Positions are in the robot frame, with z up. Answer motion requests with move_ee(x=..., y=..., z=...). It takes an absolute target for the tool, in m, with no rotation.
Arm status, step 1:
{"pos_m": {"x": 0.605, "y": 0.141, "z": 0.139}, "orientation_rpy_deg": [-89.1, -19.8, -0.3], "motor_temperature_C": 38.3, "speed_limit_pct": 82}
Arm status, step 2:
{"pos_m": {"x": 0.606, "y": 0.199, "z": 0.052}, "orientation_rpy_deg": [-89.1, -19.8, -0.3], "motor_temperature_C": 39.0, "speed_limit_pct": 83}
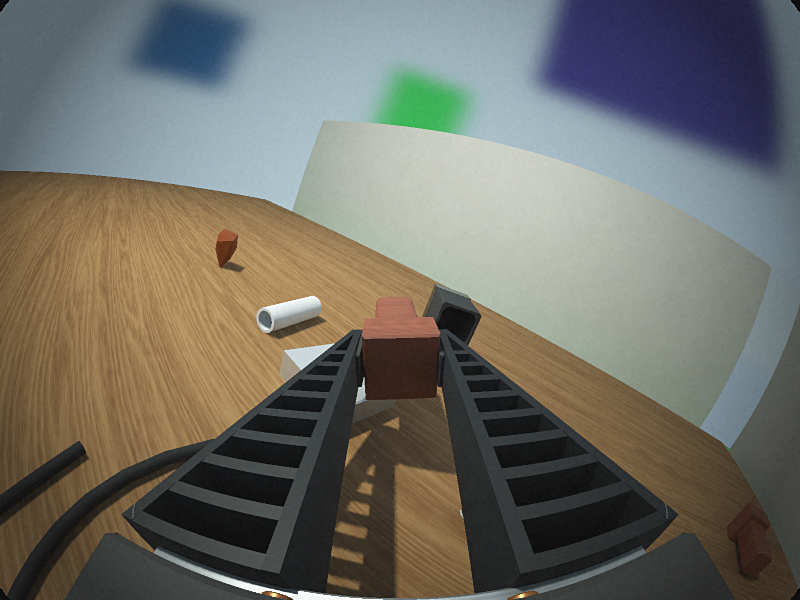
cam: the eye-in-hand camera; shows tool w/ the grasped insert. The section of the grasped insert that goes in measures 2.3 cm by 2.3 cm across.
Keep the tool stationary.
move_ee(x=0.606, y=0.199, z=0.052)
